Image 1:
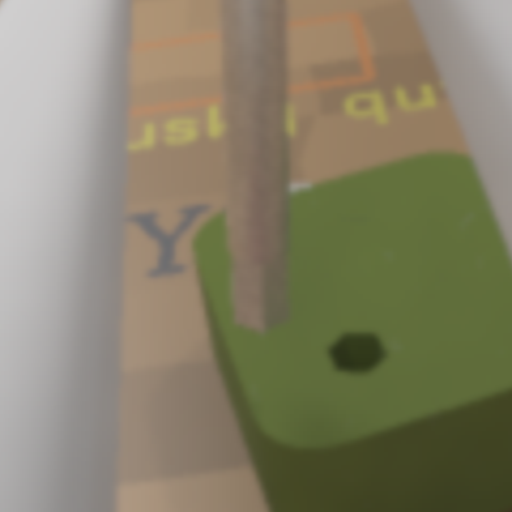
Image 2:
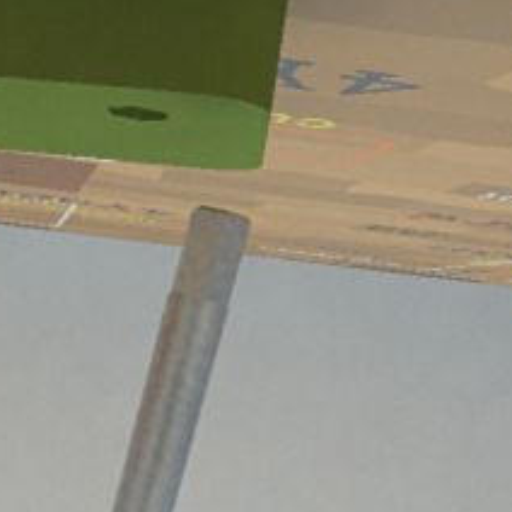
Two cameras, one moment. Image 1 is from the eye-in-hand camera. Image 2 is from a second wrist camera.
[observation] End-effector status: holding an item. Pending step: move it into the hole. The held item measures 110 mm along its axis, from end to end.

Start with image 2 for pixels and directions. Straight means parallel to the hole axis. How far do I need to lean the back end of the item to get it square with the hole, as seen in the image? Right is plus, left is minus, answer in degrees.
7°

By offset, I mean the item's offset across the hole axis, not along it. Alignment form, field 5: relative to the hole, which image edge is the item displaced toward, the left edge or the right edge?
Right edge
